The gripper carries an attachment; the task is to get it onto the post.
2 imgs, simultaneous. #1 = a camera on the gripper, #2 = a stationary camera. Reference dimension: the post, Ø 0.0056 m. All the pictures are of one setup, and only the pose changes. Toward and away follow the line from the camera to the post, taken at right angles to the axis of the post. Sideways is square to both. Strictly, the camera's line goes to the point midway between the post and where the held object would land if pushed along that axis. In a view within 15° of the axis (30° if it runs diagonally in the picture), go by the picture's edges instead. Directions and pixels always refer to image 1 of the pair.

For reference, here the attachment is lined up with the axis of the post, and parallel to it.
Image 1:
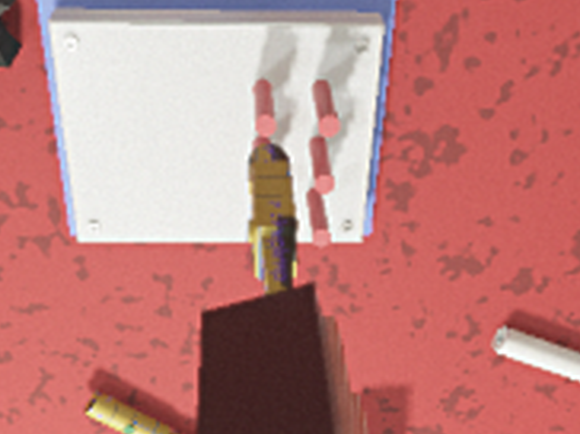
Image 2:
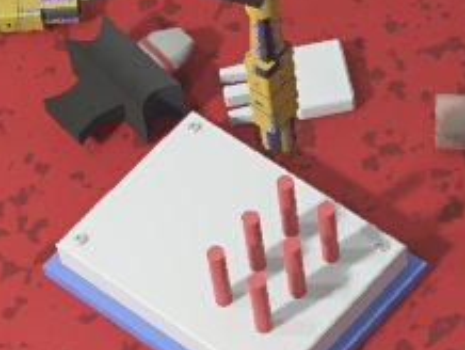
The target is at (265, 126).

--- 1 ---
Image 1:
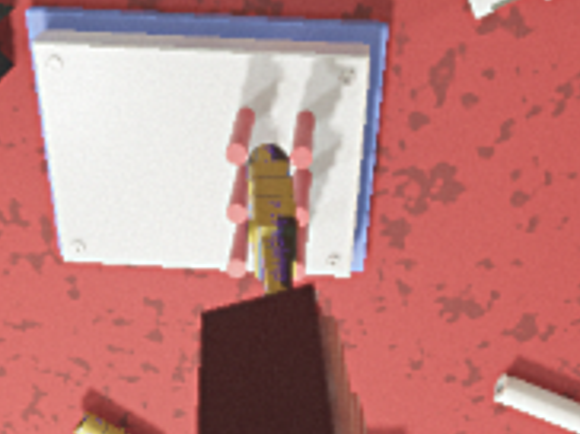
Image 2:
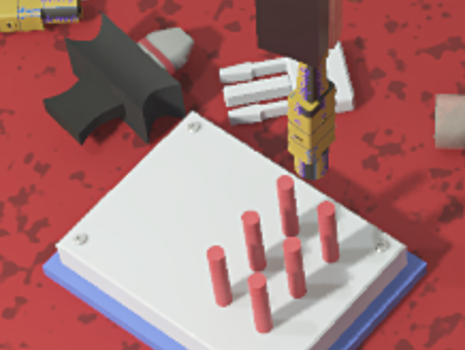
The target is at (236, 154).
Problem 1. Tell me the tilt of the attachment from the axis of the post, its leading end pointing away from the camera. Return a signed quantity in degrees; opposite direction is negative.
0
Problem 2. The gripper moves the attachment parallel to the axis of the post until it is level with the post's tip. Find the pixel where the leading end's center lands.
(271, 143)
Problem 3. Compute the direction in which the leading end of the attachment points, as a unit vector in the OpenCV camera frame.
[-0.04, -0.63, 0.77]

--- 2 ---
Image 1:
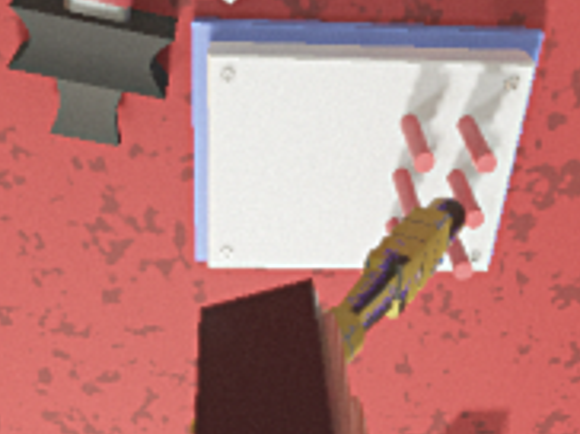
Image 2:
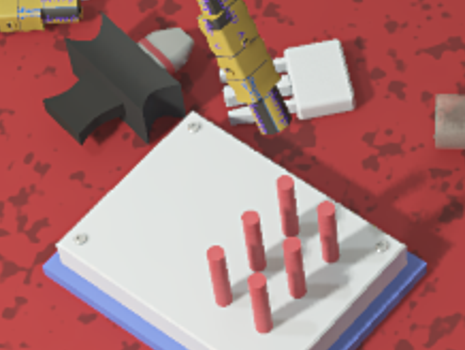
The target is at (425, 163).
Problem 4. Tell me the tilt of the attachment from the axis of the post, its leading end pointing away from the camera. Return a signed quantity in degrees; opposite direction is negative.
20
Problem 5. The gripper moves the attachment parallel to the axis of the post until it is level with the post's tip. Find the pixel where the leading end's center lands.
(424, 163)
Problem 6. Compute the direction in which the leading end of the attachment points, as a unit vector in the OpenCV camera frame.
[0.47, -0.48, 0.74]

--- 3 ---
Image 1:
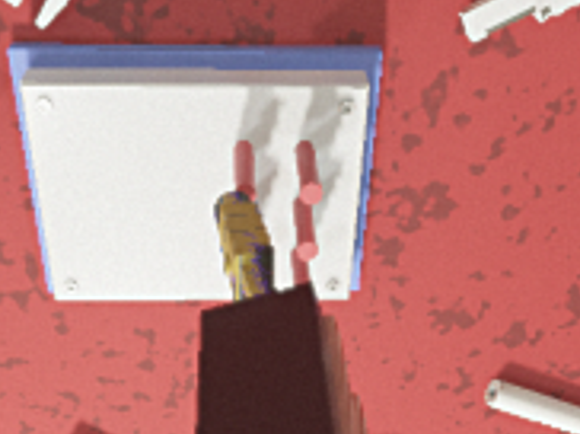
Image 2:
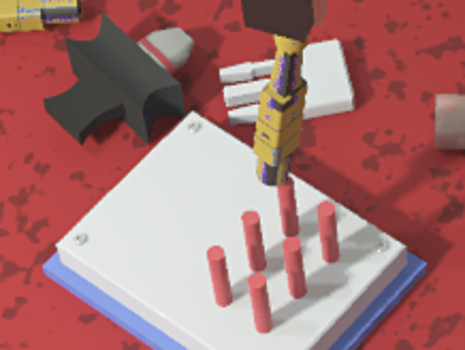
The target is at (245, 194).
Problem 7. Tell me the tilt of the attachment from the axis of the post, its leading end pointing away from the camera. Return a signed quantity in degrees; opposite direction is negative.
8
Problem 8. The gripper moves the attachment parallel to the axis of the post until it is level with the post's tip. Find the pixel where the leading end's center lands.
(233, 202)
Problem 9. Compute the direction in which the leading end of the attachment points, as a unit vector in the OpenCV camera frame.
[-0.15, -0.52, 0.84]

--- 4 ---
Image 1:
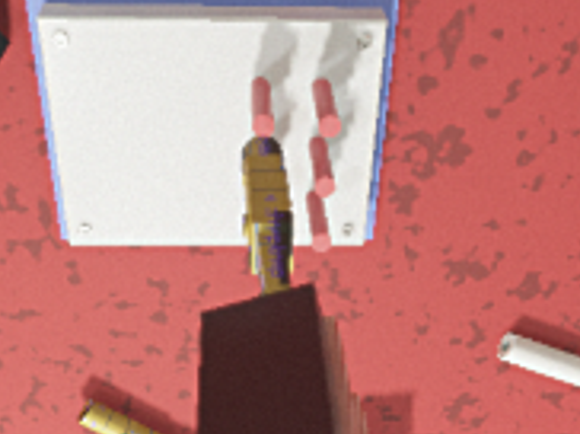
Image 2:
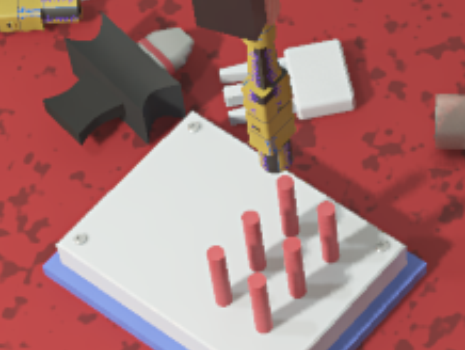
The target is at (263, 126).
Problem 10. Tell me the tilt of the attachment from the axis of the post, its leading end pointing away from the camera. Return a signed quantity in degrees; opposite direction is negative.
-1
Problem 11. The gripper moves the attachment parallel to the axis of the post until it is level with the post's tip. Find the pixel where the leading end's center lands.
(260, 133)
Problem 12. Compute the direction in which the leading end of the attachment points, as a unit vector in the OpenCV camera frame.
[-0.06, -0.65, 0.76]
